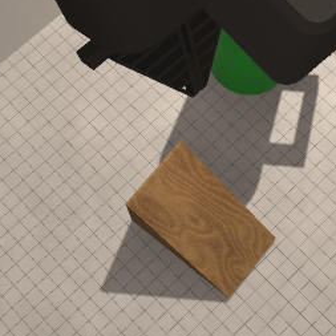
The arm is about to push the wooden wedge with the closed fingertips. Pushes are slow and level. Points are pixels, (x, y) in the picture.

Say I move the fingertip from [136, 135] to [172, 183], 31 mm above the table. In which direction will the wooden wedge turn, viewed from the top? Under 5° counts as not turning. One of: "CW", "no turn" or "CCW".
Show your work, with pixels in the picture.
In the picture, it goes mostly down.
The center of mass is at [189, 212]. Projected to the push's height, it's at [190, 208].
The push's line passes through the center of mass.
Pushing down, through the center of mass, slides it with almost no turn.
Answer: no turn
